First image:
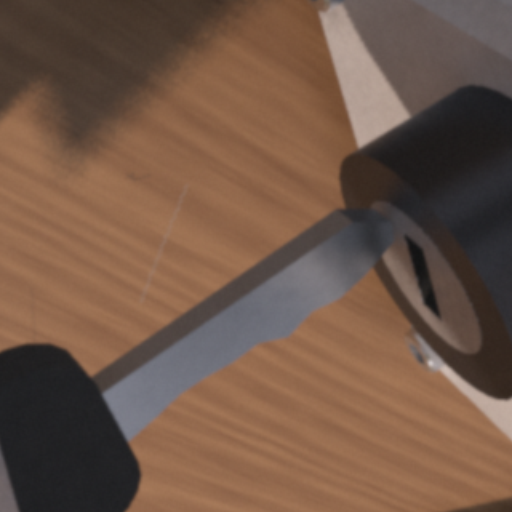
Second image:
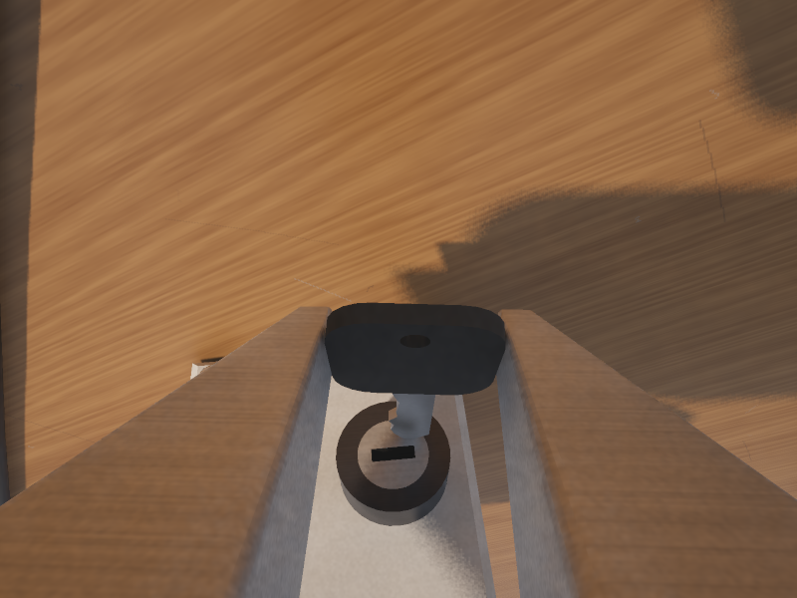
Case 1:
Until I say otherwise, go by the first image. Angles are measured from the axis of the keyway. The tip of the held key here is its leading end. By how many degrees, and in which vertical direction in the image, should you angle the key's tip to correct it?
4° down

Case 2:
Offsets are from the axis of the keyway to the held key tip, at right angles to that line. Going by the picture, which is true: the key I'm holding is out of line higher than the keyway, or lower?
higher

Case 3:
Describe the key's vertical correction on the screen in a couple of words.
Move it down

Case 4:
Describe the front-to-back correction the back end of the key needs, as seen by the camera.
Leaning away from the camera

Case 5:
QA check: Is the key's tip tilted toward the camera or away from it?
The tip is tilted 4° away from the camera.

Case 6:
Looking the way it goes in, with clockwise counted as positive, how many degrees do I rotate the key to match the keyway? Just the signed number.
-7
